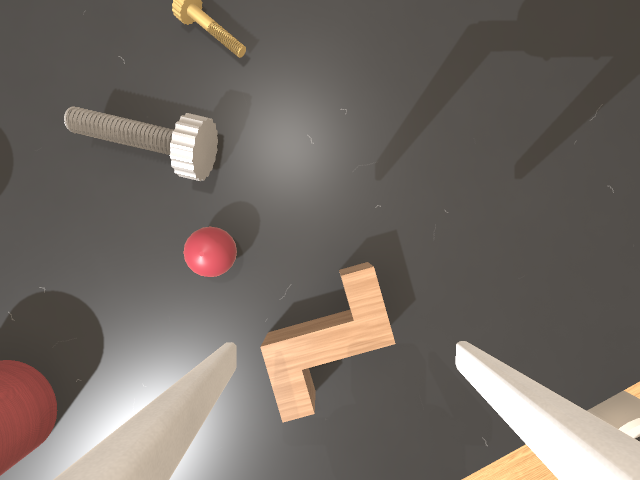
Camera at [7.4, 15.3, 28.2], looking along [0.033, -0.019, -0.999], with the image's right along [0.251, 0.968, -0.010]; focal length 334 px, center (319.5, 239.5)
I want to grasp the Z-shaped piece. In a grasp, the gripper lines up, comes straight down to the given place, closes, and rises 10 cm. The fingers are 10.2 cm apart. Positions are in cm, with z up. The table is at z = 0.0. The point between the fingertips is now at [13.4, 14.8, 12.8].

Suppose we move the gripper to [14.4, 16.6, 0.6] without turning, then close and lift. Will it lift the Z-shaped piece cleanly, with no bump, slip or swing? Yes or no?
Yes

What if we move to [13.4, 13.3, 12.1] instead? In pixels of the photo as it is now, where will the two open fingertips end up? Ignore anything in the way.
[210, 357] and [419, 356]

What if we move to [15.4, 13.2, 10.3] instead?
[228, 380] and [415, 379]

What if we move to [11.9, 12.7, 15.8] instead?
[151, 362] and [421, 361]

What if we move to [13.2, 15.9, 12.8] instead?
[258, 346] and [478, 345]

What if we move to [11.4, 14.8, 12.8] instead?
[225, 313] and [445, 312]

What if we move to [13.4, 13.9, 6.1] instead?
[249, 320] and [402, 320]

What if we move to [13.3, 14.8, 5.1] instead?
[264, 312] and [411, 311]
